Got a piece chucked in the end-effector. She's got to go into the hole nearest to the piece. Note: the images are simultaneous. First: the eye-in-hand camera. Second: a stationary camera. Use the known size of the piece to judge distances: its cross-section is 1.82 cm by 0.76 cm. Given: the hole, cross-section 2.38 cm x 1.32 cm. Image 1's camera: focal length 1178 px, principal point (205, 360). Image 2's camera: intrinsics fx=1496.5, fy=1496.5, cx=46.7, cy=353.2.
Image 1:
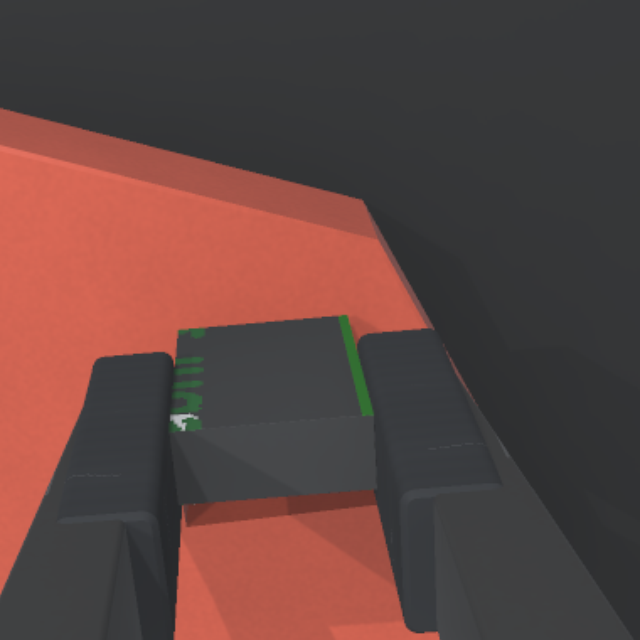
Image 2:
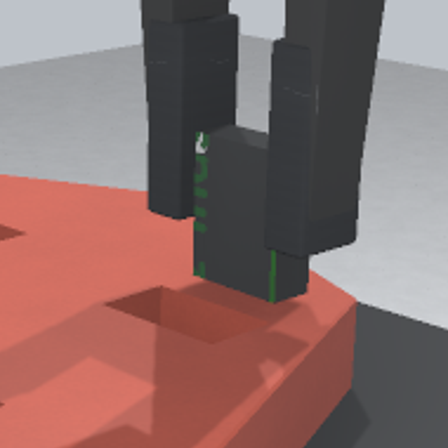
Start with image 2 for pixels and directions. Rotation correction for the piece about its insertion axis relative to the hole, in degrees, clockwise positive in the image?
-2
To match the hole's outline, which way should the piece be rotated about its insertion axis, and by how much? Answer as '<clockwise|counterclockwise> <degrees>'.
counterclockwise 2
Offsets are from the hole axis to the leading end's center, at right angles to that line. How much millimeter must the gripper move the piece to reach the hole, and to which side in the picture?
9.9 mm to the left
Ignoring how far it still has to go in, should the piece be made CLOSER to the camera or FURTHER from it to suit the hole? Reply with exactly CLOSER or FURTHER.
CLOSER
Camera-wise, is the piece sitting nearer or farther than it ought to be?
farther
